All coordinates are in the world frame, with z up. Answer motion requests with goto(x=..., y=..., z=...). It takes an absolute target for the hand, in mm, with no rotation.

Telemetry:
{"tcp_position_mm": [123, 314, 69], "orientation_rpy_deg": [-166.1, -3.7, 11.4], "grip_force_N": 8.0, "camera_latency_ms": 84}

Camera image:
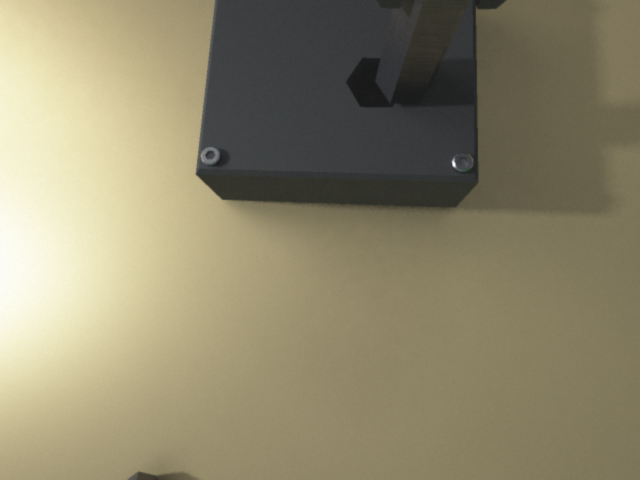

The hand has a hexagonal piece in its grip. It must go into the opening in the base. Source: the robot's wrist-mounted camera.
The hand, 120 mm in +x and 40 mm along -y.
goto(x=243, y=274, z=69)
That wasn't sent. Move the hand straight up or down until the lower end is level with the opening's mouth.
goto(x=123, y=314, z=68)
